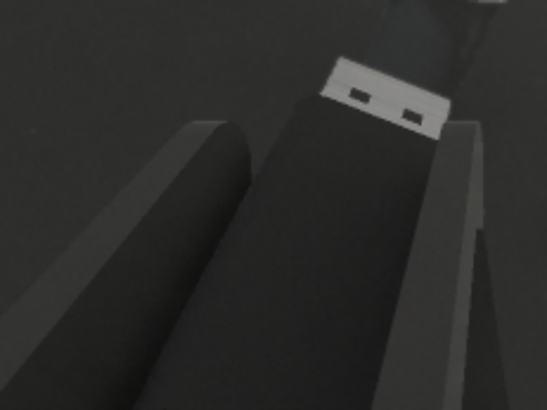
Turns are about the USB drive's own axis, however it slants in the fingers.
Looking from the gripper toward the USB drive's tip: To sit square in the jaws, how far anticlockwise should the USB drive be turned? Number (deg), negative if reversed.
23

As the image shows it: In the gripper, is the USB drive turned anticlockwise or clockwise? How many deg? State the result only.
Clockwise, 23 degrees
